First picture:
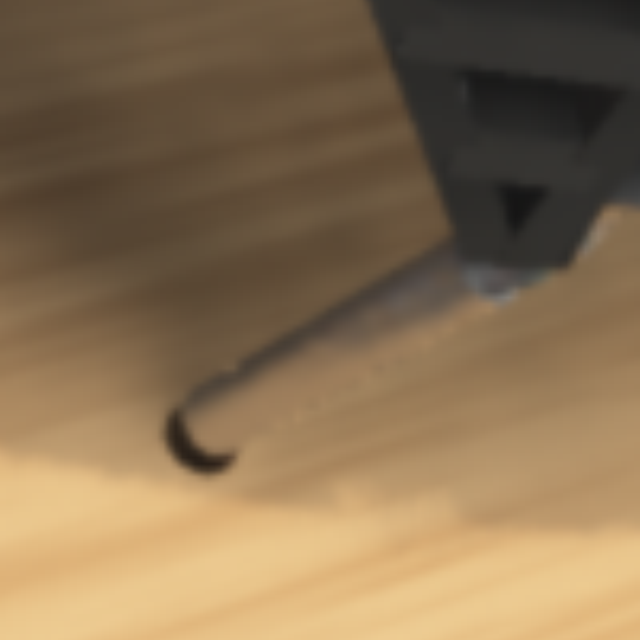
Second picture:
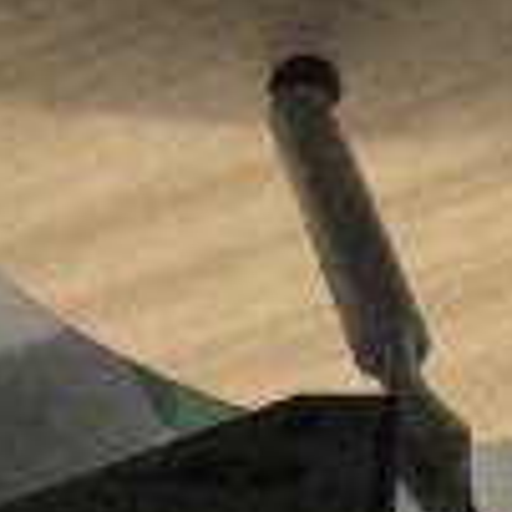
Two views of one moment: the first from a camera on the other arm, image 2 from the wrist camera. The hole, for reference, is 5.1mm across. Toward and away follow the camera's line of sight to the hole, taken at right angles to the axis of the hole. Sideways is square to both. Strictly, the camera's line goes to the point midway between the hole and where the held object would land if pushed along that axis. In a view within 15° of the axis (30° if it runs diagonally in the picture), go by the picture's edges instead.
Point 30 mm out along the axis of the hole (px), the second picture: x=285, y=348
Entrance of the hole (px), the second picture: x=305, y=87
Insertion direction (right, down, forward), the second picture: [-0.02, -0.43, 0.90]
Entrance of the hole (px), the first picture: x=202, y=438
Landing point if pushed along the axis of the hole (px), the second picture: x=298, y=89
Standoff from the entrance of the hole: 2.6 mm
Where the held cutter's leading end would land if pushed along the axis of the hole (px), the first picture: x=195, y=440
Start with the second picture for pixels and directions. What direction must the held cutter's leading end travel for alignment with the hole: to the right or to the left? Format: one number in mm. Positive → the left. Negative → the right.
-0.5
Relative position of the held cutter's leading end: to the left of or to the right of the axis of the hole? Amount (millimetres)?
Left, 0.5 mm
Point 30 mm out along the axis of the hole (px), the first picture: x=398, y=197
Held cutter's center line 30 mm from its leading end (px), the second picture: x=411, y=395
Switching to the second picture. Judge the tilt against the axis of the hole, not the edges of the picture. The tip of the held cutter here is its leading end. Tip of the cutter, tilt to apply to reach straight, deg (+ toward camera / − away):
-2°
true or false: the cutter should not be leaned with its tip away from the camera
false
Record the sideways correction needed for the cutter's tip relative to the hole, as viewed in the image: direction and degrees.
Right, 15°
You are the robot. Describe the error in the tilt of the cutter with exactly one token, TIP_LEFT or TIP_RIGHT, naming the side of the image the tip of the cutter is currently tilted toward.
TIP_LEFT
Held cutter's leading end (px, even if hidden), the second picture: x=297, y=107
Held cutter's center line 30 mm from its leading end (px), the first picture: x=540, y=233
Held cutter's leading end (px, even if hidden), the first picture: x=209, y=422
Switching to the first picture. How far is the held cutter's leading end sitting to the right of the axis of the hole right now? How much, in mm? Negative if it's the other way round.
-0.3
